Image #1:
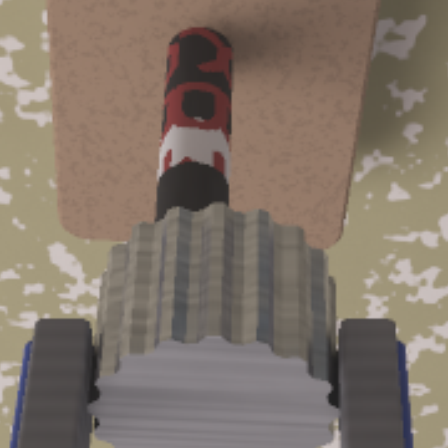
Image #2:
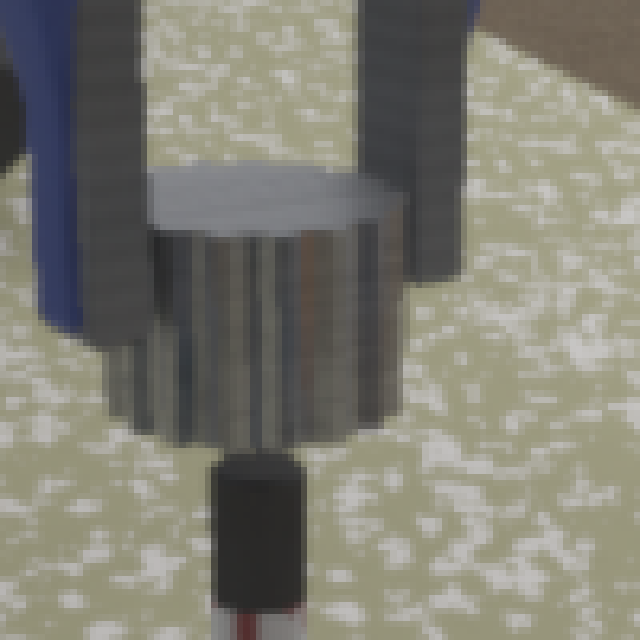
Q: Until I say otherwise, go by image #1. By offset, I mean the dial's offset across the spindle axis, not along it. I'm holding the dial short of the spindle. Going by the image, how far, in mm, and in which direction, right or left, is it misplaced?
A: 3.3 mm, right
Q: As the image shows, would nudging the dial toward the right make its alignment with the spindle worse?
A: Yes
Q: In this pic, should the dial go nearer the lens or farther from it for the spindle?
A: Farther
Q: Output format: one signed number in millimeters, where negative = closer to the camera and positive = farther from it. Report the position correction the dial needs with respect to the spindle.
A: 5.6
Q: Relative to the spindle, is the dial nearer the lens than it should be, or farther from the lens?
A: Nearer
